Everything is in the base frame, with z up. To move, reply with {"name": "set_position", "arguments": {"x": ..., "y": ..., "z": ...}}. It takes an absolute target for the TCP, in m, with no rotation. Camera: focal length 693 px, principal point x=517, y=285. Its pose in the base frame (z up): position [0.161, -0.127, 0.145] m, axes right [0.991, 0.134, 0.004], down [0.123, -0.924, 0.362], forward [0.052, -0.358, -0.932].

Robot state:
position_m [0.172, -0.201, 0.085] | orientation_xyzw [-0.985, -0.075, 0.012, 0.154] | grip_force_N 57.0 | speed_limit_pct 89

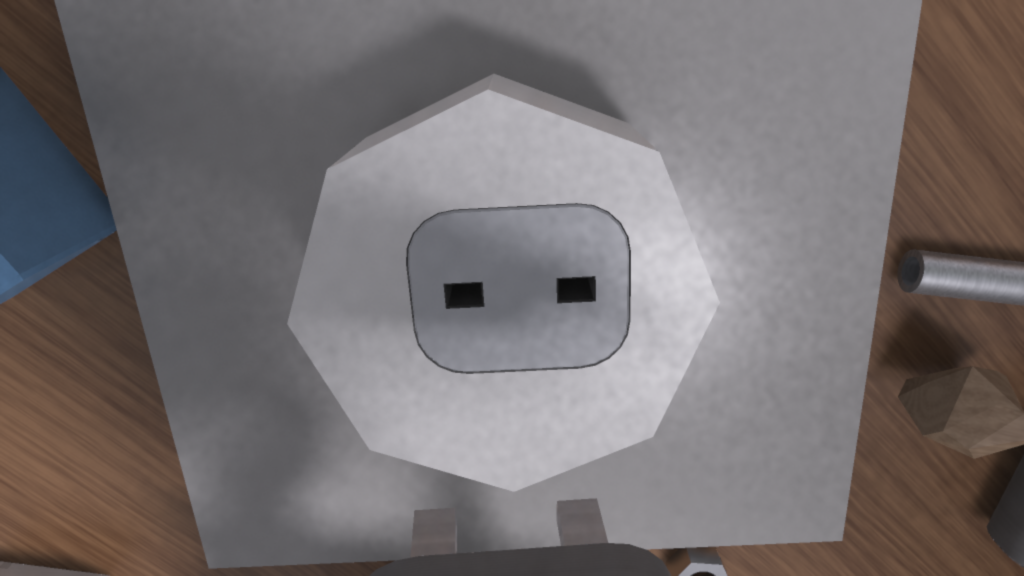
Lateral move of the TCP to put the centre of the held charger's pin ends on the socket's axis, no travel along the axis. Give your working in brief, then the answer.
Now at [0.172, -0.201, 0.085]
Move by [-0.001, 0.022, 0.000]
x: 0.172 - 0.001 = 0.171
y: -0.201 + 0.022 = -0.179
z: 0.085 + 0.000 = 0.085
=> {"name": "set_position", "arguments": {"x": 0.171, "y": -0.179, "z": 0.085}}
